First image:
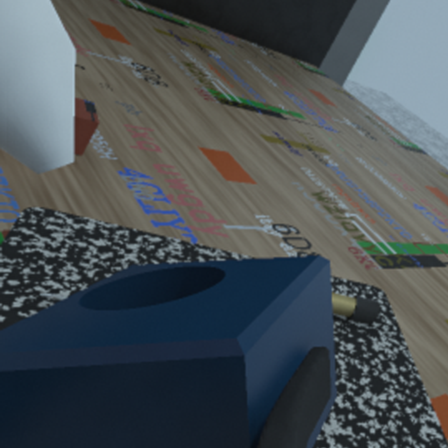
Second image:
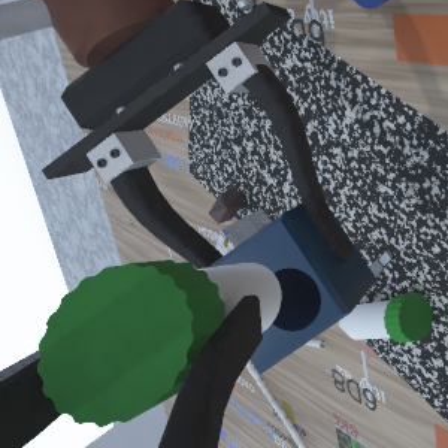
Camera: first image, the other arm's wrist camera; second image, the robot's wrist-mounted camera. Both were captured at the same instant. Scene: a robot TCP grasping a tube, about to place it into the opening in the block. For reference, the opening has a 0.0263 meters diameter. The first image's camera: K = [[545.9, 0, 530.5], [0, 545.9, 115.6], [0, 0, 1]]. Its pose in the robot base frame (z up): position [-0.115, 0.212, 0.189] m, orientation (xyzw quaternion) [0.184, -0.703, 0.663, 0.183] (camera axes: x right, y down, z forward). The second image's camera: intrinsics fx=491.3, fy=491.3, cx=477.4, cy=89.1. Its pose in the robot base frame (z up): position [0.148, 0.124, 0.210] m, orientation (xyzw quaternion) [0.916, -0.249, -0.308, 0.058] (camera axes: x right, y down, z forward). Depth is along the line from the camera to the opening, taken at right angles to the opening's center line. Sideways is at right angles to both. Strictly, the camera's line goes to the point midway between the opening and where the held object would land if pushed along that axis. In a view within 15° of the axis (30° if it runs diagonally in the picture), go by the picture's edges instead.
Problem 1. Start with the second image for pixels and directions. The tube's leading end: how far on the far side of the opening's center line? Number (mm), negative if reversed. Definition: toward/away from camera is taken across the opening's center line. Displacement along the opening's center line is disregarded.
-13.0

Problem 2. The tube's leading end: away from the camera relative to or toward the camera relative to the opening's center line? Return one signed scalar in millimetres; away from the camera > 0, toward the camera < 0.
-13.0

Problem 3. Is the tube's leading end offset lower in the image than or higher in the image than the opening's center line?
Higher

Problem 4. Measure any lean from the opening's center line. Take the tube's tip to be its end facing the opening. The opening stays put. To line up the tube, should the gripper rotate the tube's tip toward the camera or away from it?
Rotate the tip 17.6° toward the camera.

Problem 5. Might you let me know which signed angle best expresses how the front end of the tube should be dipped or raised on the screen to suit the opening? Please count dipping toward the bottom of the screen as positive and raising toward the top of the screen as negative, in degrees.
-6.9°

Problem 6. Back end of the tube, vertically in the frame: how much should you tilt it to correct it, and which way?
6.9°, down

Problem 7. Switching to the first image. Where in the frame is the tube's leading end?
(55, 167)

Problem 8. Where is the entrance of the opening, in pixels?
(156, 285)

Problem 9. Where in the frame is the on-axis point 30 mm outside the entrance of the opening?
(147, 149)

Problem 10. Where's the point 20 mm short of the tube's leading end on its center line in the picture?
(3, 72)

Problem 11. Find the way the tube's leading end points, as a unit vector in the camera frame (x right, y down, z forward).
[0.30, 0.93, 0.22]

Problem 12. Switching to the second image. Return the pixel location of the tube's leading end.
(267, 293)

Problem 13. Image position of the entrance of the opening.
(290, 299)

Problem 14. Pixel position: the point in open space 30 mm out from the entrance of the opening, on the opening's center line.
(250, 335)

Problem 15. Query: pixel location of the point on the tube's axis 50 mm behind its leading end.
(200, 314)

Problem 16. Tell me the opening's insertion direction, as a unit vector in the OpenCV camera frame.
[0.10, 0.00, 1.00]

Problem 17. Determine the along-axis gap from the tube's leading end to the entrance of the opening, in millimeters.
27.8 mm

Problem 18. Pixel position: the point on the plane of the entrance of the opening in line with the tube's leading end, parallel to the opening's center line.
(302, 265)

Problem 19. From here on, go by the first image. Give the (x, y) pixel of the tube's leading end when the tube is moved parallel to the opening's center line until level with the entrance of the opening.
(66, 305)
